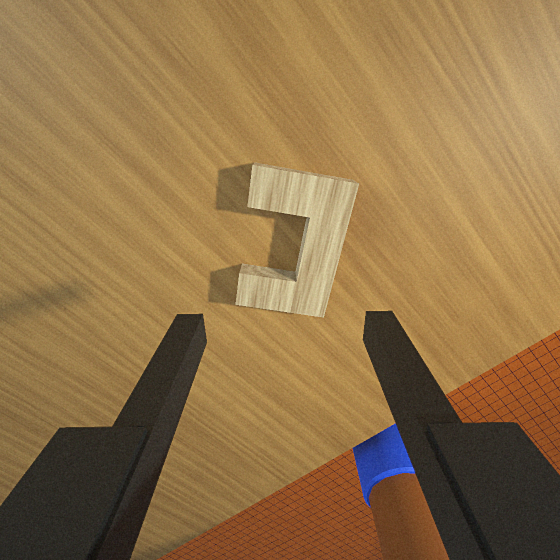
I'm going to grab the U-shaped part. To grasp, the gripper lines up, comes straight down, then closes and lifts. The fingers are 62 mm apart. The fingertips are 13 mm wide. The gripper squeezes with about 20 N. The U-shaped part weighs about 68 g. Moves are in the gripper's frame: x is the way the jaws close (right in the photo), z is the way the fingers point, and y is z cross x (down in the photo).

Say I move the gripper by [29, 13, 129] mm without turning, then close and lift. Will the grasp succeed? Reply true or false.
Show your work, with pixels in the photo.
Open fingertips: [280, 248] and [359, 246]
Their height above the table: 8 mm
Way in: clear.
The fingers overlap it by 12 mm from their tips.
Width at the pads: 30 mm
Once gripped, the pads press on it about 10° from head-on.
Weight: about 68 g
Center of mass: [298, 246], 18 mm horizontally from the middle of where it's gripped
The pads can hold that.
Answer: true

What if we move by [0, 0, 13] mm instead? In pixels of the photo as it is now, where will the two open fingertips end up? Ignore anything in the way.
[212, 310] and [356, 308]

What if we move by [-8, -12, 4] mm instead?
[183, 295] and [342, 292]
